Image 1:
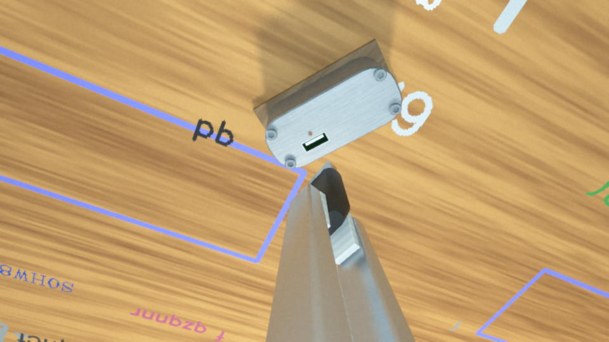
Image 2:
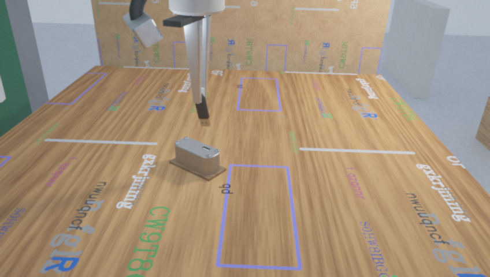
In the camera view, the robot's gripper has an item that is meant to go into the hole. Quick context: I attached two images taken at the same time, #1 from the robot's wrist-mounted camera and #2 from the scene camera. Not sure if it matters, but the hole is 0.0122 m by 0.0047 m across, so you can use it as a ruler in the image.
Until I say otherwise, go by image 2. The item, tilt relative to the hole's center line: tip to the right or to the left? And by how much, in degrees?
Right, 9.7 deg
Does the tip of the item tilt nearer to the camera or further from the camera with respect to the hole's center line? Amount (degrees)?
Further, 5.9 deg
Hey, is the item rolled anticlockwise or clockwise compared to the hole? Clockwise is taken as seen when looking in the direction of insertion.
Anticlockwise
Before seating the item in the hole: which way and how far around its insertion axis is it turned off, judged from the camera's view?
counterclockwise 19.2°
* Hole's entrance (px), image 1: (315, 142)
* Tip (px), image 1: (322, 174)
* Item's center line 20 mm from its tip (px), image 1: (324, 192)
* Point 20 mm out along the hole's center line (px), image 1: (318, 160)
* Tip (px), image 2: (205, 125)
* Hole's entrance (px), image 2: (206, 148)
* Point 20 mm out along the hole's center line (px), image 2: (205, 134)
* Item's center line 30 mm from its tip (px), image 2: (201, 105)
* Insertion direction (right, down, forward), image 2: [-0.02, 0.89, 0.45]
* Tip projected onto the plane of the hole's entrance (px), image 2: (206, 148)
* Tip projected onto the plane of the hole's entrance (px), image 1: (317, 143)
